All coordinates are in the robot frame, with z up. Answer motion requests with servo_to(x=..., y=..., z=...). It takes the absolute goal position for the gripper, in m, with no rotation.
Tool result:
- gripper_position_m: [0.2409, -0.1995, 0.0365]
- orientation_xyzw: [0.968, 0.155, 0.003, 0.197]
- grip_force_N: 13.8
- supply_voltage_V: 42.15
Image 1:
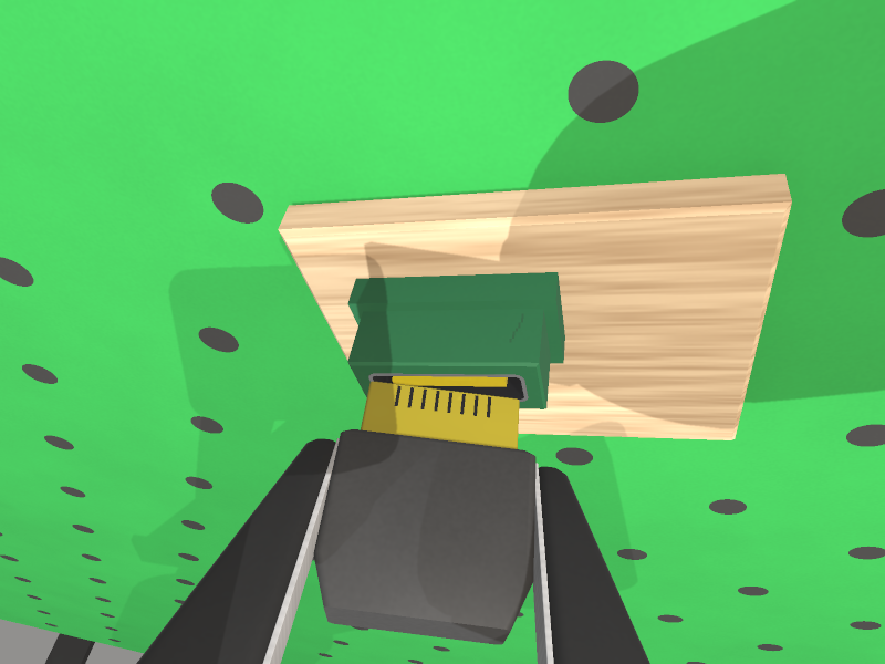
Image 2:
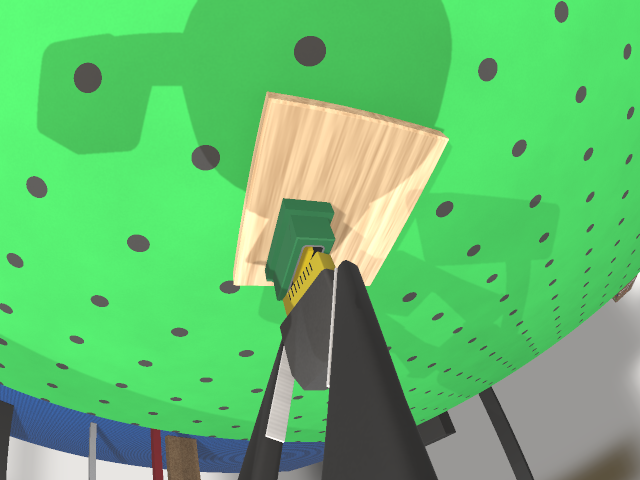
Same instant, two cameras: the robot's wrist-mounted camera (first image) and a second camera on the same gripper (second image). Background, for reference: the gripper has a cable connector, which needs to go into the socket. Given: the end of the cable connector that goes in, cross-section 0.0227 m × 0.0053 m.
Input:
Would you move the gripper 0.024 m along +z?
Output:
servo_to(x=0.2409, y=-0.1995, z=0.0605)
